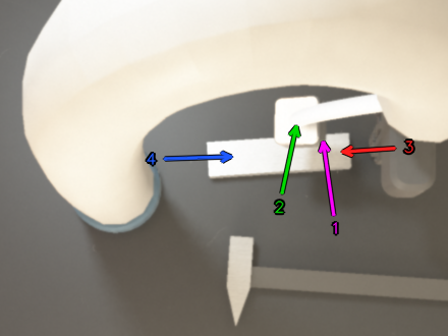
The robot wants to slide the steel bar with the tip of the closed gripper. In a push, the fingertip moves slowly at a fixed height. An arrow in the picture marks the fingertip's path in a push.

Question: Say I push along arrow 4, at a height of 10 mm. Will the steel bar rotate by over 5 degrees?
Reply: No
